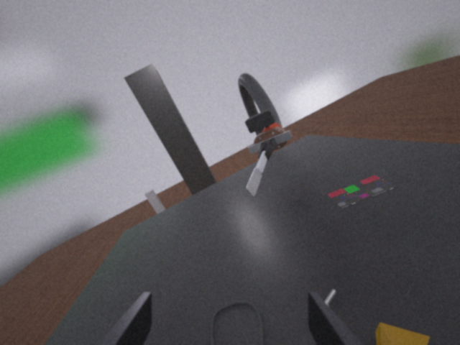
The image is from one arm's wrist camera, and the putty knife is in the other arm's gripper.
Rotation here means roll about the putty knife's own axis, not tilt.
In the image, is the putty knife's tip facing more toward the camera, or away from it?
toward
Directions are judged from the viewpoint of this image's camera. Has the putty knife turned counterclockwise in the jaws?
yes
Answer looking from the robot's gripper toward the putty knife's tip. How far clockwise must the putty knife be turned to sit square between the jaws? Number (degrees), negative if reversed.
-14
